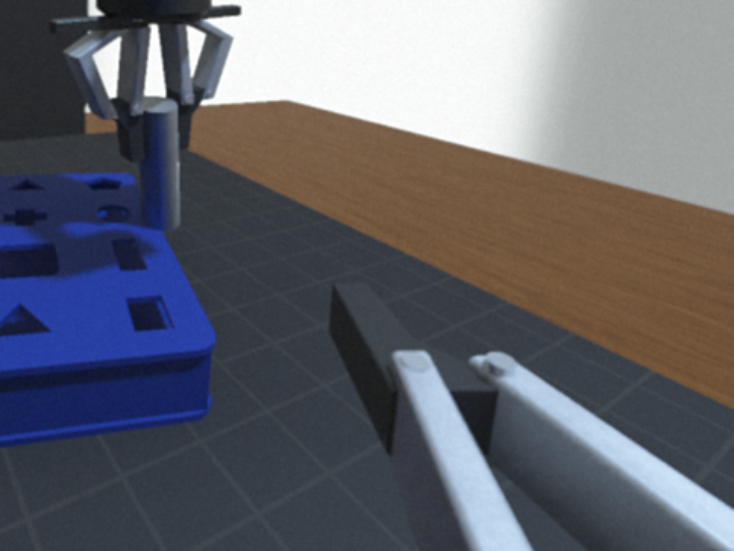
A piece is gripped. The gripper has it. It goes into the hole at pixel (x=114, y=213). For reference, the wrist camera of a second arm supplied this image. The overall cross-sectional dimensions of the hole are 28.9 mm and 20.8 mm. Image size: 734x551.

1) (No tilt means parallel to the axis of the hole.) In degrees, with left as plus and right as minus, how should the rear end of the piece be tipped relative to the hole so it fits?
-5°
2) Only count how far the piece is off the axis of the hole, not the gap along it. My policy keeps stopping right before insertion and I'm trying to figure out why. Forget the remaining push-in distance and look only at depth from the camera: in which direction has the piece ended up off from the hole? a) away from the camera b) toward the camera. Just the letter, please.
b
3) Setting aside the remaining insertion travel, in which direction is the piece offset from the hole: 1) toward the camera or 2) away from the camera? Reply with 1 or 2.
1
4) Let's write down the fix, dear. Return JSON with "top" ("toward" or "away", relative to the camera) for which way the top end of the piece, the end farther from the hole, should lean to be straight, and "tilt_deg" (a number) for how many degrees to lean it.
{"top": "away", "tilt_deg": 10}
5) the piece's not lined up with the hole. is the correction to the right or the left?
to the left
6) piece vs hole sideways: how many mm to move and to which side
27 mm, left
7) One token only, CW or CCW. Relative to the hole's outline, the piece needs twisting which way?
CW
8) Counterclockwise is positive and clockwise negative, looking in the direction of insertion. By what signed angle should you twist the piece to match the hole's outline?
-20°
